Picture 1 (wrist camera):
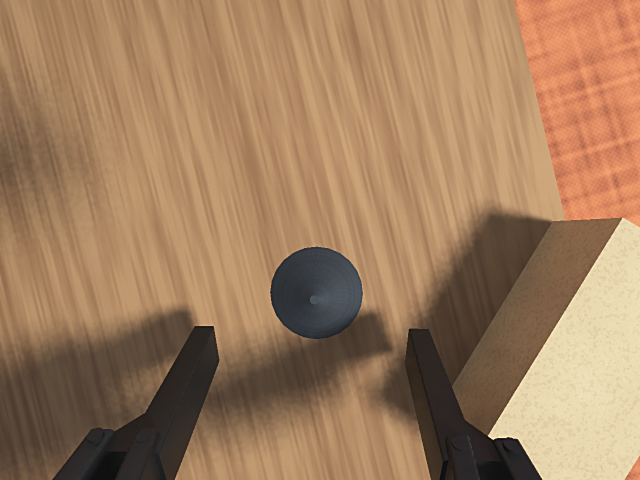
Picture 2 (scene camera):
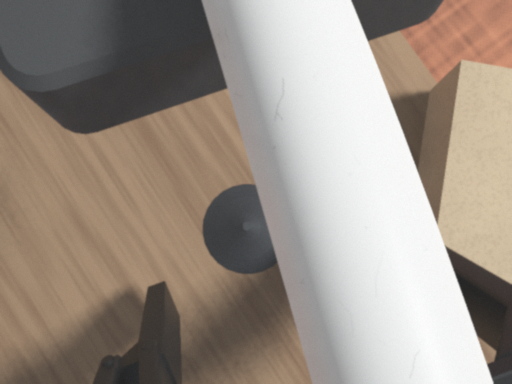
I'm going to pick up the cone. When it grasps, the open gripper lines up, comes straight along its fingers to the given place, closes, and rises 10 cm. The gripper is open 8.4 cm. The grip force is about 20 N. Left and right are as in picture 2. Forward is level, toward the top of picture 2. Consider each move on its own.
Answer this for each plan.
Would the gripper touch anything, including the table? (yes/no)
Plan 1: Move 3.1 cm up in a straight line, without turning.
no
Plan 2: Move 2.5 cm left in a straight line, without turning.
no
